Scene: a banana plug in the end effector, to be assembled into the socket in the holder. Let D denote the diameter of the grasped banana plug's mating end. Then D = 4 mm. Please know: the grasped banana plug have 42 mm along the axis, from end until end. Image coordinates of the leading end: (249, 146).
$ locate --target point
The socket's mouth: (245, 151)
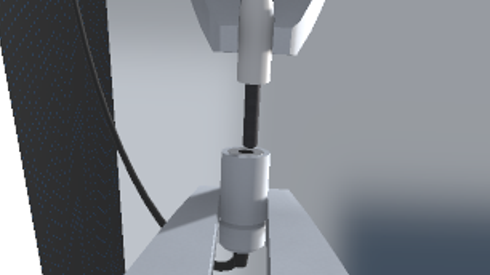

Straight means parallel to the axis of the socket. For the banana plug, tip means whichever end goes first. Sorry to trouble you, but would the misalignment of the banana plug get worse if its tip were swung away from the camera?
Yes

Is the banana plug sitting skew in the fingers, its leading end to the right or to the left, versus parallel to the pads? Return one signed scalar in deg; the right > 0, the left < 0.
0

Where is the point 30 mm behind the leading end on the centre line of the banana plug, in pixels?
(255, 31)

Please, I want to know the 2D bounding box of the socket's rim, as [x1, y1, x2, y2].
[237, 149, 254, 153]

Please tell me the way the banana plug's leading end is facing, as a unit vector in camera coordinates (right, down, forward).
[-0.02, 0.87, 0.49]

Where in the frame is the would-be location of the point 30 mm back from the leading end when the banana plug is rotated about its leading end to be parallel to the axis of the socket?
(255, 29)
